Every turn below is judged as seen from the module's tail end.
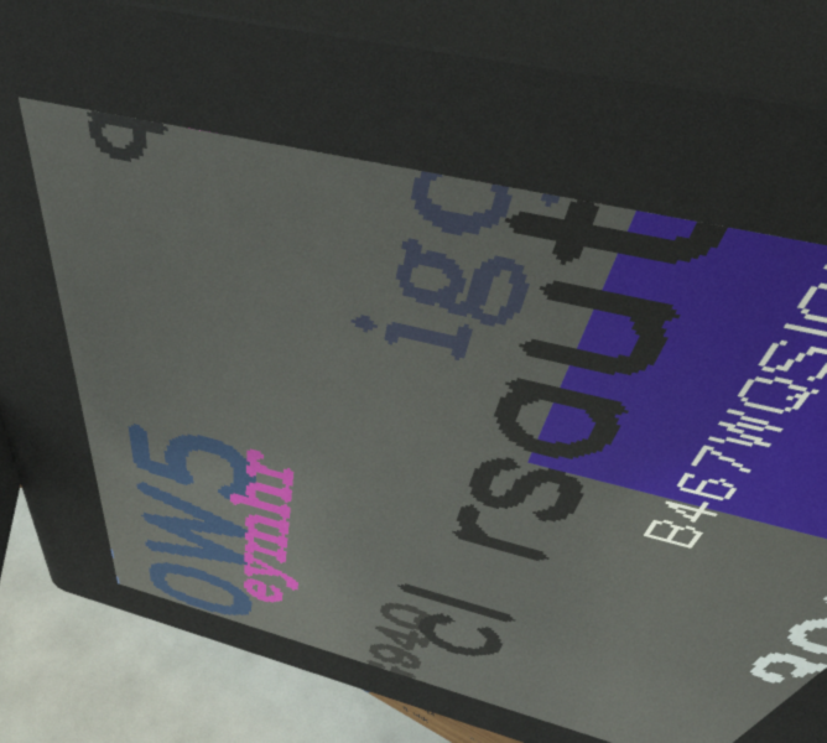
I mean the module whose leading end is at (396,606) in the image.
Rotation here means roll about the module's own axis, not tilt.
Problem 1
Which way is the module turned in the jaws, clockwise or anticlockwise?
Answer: clockwise
